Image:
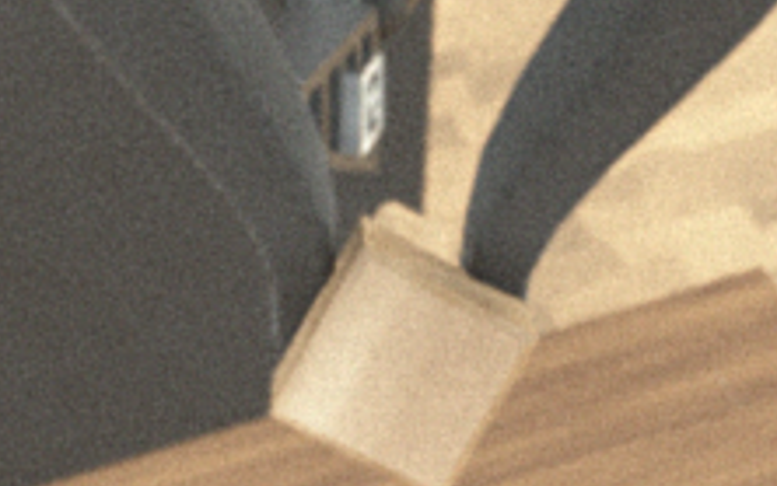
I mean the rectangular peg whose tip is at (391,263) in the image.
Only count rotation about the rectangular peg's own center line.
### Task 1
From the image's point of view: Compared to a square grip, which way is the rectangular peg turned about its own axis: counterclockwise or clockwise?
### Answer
Clockwise
